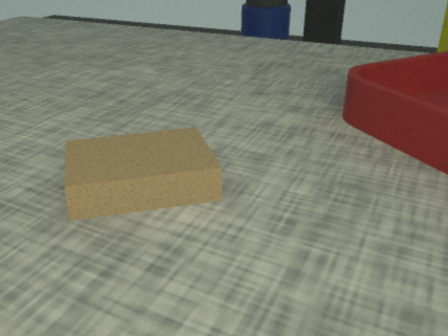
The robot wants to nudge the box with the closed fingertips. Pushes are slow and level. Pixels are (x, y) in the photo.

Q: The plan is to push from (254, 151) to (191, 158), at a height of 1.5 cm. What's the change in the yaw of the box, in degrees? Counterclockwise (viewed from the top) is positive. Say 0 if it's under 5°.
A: 0
